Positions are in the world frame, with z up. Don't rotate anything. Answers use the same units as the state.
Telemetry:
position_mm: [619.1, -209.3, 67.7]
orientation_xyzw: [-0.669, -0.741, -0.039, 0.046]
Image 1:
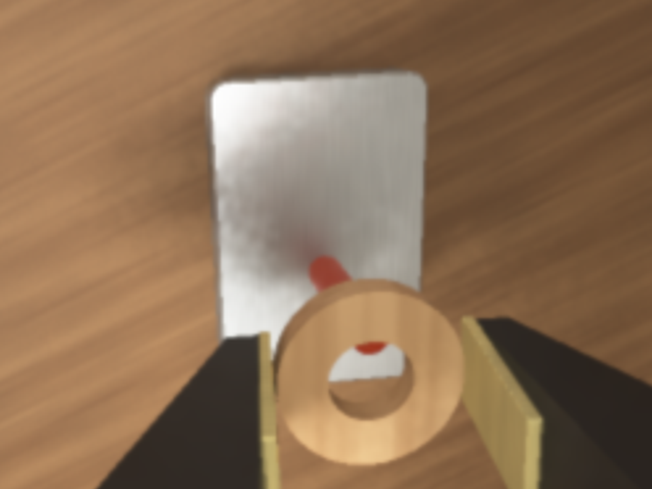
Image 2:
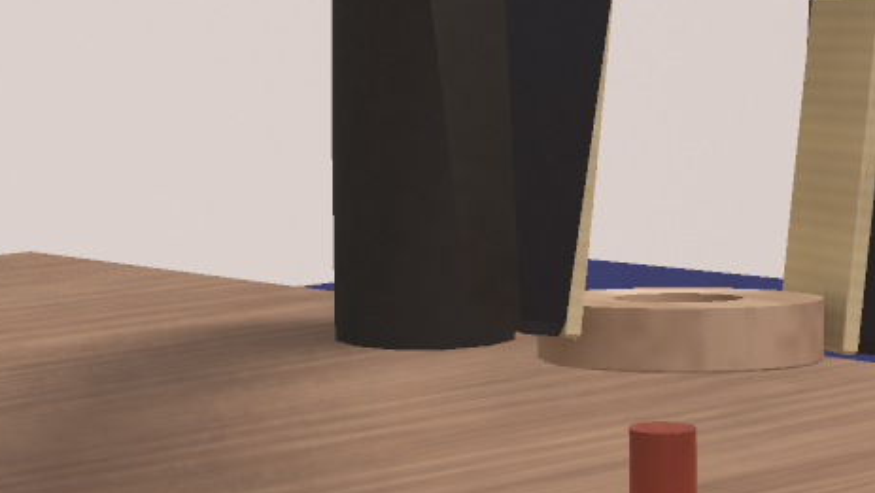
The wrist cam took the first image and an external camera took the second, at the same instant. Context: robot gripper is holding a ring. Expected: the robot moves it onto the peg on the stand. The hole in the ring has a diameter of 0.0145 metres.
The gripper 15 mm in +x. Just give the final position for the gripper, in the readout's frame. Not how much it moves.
[634.1, -209.3, 67.7]
